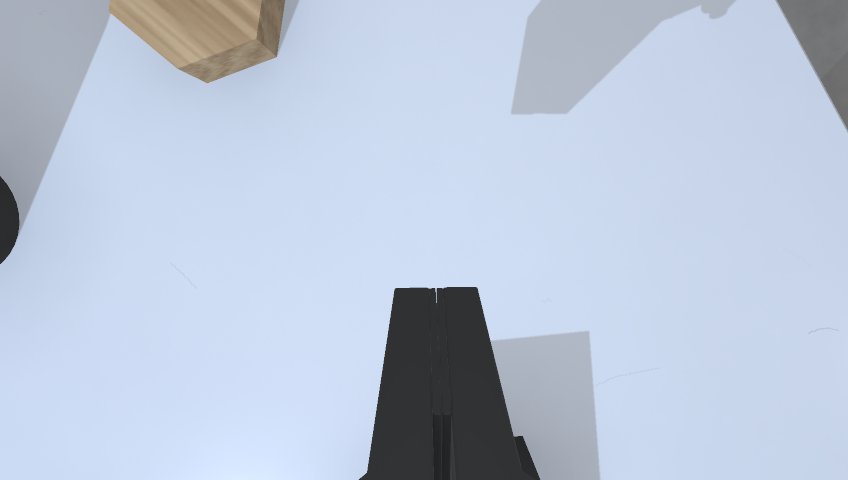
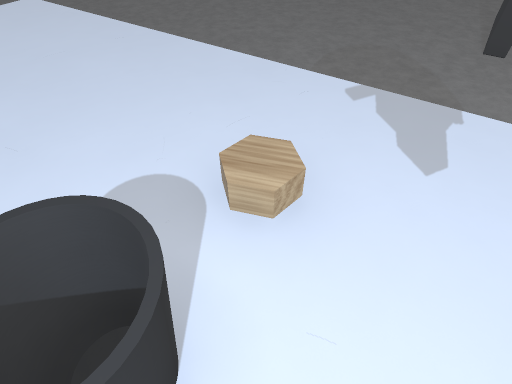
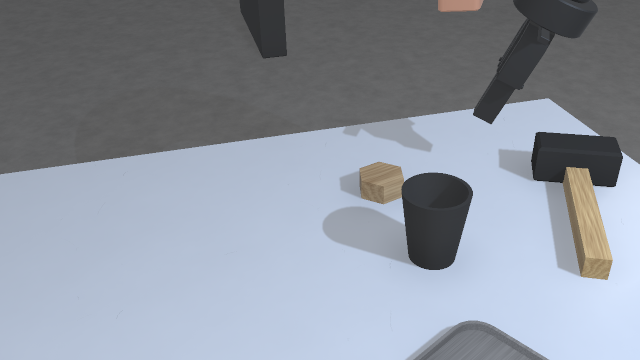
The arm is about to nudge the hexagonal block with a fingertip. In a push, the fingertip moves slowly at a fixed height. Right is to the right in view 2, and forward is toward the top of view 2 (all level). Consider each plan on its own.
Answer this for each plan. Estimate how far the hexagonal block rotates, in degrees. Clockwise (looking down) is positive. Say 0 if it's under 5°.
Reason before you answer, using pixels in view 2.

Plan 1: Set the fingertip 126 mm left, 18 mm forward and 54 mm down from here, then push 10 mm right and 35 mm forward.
Center of mass: (261, 174)
Path: (223, 219) to (243, 173)
Looking along the push, its line passes 10 mm left of the center of mass.
Pushing on the left turns it clockwise.
Answer: 35

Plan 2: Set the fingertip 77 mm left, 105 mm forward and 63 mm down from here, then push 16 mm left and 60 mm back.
Center of mass: (261, 174)
Path: (300, 132) to (282, 192)
Looking along the push, its line passes 15 mm left of the center of mass.
Pushing on the left turns it clockwise.
Answer: 54

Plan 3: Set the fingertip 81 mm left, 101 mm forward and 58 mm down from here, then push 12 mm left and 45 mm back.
Center of mass: (261, 174)
Path: (295, 131) to (281, 174)
Looking along the push, its line passes 12 mm left of the center of mass.
Pushing on the left turns it clockwise.
Answer: 44

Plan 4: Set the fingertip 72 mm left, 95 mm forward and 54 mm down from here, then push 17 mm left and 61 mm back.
Center of mass: (261, 174)
Path: (309, 130) to (292, 195)
Looking along the push, its line passes 22 mm left of the center of mass.
Pushing on the left turns it clockwise.
Answer: 56
